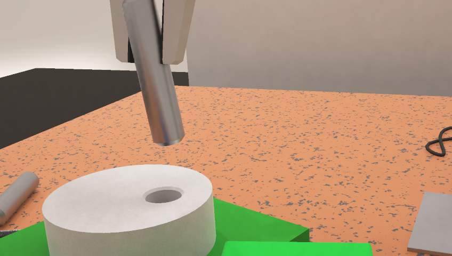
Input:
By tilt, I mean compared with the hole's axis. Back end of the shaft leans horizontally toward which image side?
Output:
Left
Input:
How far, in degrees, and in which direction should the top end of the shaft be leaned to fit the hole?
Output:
7° to the right
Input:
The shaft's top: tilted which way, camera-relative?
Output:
Away from the camera.
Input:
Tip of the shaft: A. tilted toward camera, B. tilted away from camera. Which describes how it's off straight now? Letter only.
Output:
A
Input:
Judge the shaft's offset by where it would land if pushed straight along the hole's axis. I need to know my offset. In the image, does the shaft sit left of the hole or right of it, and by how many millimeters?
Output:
Right of it, 5.3 mm
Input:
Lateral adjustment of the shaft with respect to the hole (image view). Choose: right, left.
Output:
Left
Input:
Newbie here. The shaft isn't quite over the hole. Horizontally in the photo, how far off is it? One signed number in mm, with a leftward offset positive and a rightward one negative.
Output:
-5.3 mm
